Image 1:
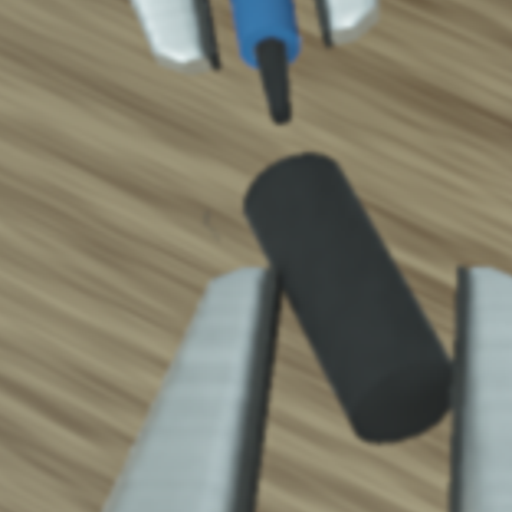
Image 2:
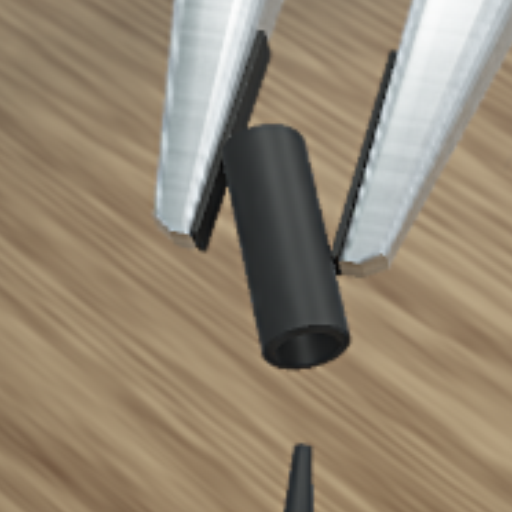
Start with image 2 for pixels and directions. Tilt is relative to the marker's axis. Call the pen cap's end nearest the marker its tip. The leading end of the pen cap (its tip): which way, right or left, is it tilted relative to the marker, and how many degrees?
Right, 14°

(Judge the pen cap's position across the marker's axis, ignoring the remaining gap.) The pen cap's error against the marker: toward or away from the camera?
Toward

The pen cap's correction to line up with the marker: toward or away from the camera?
Away

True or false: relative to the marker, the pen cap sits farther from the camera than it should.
False
